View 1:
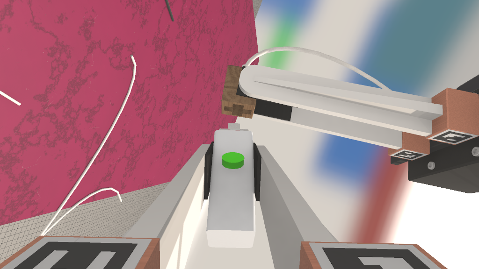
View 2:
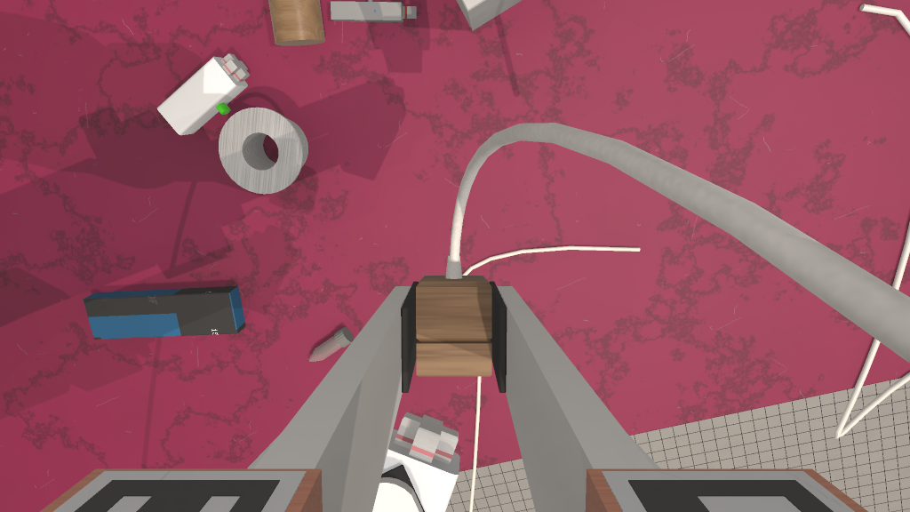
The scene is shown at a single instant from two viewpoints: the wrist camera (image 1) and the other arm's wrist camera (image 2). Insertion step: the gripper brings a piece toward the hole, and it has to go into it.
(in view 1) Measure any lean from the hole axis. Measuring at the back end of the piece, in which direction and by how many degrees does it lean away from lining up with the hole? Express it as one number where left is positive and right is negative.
-6°
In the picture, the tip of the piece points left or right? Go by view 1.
left
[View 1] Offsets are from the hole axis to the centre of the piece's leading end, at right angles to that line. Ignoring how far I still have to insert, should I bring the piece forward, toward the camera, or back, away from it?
I should bring it back.
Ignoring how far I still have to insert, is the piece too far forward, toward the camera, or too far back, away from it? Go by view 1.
It's too far forward.
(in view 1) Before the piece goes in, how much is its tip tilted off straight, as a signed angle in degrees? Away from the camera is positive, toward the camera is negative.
+20°
